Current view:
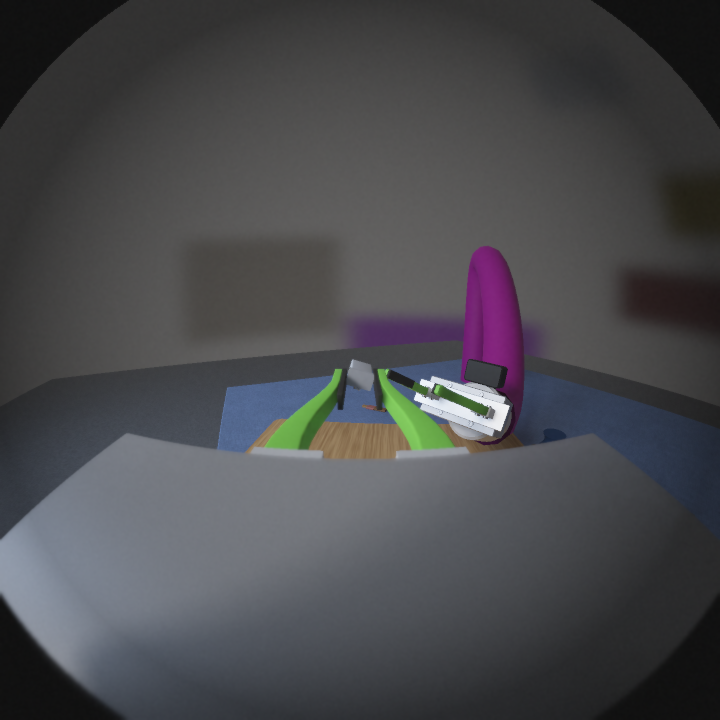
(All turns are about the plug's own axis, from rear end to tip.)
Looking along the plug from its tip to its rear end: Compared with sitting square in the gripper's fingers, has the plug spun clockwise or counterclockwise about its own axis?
Counterclockwise
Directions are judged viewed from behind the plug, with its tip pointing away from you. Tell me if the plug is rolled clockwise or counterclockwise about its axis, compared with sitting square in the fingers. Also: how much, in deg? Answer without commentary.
16.5° clockwise
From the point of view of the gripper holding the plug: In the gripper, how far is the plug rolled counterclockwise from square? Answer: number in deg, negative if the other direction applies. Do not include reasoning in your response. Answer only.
-16.5
